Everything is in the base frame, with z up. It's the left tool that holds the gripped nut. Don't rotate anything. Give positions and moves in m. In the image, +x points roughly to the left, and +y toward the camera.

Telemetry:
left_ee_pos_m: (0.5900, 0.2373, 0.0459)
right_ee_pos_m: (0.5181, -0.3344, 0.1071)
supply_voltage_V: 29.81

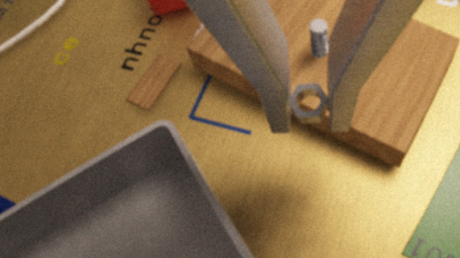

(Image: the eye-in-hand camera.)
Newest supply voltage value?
29.81 V

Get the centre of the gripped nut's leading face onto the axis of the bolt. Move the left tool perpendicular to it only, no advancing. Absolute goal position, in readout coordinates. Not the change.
(0.5894, 0.1926, 0.0459)
